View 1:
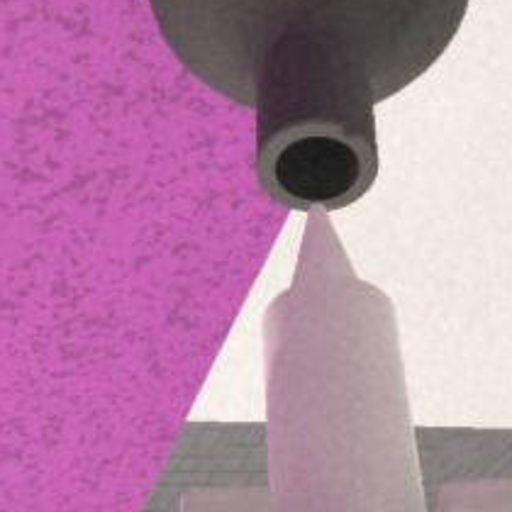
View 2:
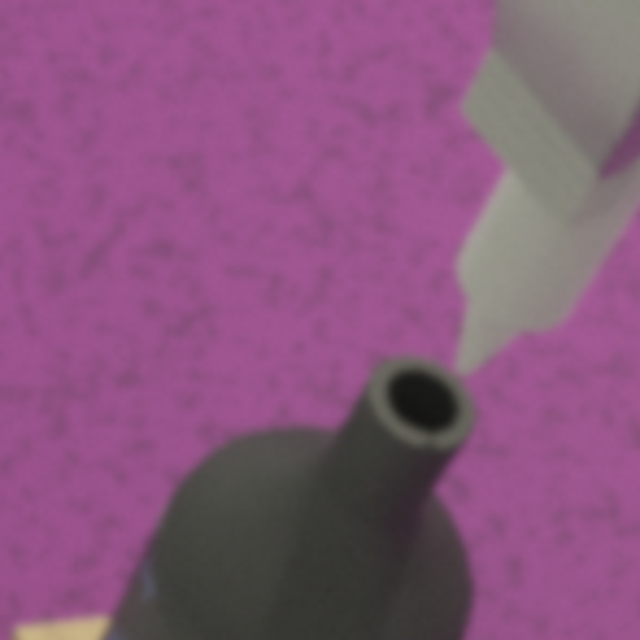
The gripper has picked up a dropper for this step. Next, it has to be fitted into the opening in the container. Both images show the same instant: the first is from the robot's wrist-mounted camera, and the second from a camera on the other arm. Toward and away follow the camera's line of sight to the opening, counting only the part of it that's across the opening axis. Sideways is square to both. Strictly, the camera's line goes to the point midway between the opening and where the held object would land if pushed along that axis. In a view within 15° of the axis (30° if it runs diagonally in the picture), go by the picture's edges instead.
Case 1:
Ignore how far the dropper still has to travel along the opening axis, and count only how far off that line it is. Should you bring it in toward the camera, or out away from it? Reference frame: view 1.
Out away from it

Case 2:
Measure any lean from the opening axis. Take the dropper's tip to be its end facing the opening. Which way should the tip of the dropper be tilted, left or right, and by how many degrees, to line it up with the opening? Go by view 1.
Right, 3 degrees

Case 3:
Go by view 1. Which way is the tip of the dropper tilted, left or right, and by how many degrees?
Left, 3 degrees

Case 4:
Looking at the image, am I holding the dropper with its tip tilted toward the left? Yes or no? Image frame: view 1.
Yes
